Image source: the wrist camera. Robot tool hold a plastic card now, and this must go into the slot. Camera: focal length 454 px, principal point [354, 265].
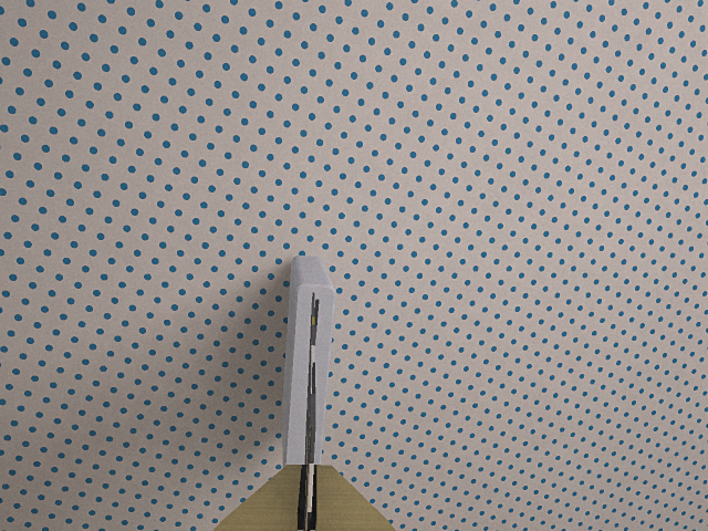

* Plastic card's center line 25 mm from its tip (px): [309, 395]
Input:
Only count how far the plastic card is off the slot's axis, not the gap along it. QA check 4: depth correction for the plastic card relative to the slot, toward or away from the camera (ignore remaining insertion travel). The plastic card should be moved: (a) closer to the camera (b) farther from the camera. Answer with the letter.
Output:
b
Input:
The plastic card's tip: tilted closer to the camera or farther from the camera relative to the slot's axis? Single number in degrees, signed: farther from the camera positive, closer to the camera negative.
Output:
1
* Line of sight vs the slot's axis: 25°
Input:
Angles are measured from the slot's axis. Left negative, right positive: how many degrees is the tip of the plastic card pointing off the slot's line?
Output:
4°
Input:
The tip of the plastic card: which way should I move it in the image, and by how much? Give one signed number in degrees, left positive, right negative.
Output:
4°
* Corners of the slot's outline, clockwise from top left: [315, 301], [319, 301], [309, 422], [306, 422]
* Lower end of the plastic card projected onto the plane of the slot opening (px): [307, 346]
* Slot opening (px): [312, 363]
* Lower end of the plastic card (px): [310, 362]
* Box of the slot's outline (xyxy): [306, 301, 319, 422]
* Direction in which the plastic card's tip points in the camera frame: [-0.09, -0.21, 0.97]
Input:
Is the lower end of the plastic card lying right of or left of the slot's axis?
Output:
Left
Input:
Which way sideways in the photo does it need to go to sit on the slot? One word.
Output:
right
